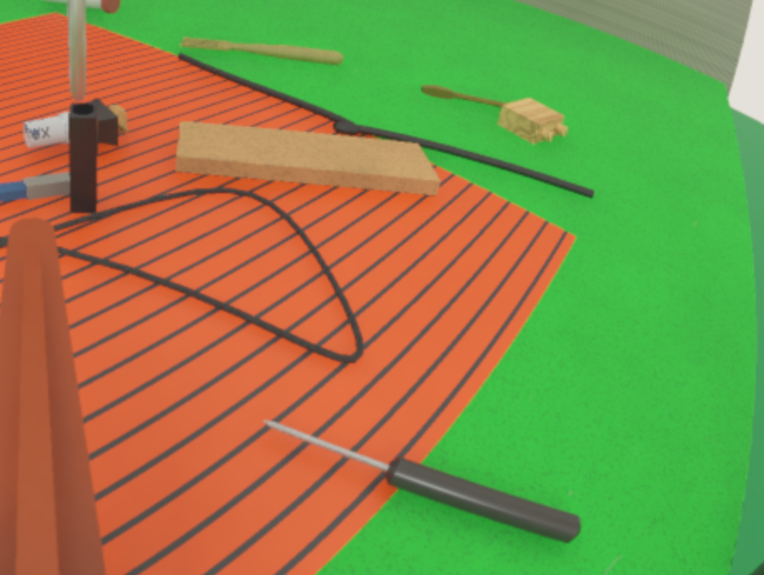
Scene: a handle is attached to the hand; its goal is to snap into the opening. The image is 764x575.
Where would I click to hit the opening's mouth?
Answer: [83, 109]
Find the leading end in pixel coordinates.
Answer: [78, 98]
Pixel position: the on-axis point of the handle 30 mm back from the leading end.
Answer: [76, 24]
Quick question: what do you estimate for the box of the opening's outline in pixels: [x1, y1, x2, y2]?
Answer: [72, 103, 94, 115]
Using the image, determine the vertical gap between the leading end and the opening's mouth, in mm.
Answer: 6.3 mm
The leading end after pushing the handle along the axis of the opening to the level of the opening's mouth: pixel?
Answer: [78, 112]
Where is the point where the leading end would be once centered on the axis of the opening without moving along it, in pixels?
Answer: [83, 94]
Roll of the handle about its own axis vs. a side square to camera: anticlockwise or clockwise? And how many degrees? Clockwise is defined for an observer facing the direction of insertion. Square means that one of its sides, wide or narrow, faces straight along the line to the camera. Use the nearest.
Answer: Can't tell exactly from this view: probably between 21 deg clockwise and 10 deg anticlockwise. A closer look or another angle would help.
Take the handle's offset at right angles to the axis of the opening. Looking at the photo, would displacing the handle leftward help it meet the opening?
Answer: No
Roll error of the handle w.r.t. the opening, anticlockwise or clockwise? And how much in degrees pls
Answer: Can't tell exactly from this view: probably between 2 deg clockwise and 29 deg anticlockwise. I'd look again from closer, or from another side.
